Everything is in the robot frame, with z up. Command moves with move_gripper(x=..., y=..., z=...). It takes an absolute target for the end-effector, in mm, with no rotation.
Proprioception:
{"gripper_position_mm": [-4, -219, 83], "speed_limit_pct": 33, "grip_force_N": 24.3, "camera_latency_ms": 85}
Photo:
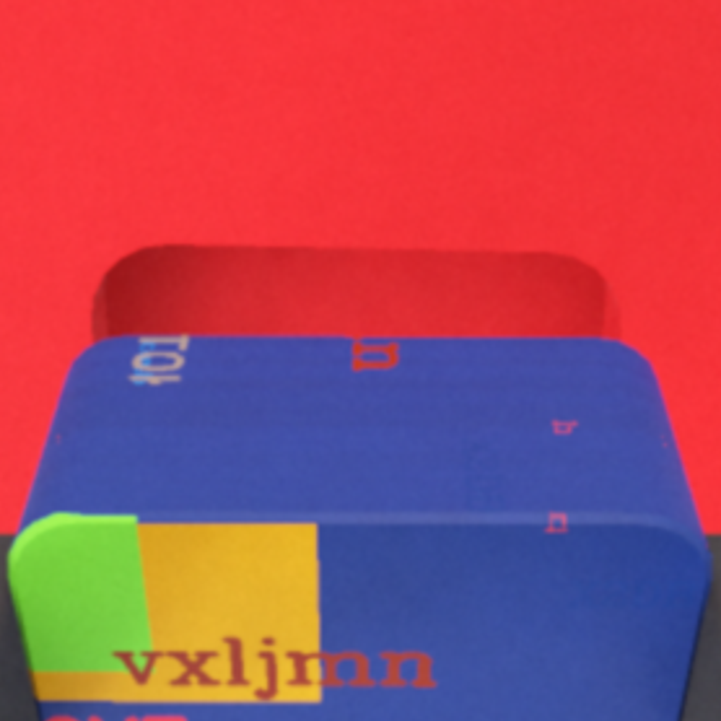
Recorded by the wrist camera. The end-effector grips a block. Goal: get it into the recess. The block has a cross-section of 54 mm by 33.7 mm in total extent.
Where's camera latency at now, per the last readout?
85 ms
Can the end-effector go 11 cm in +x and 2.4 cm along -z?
move_gripper(x=106, y=-219, z=59)
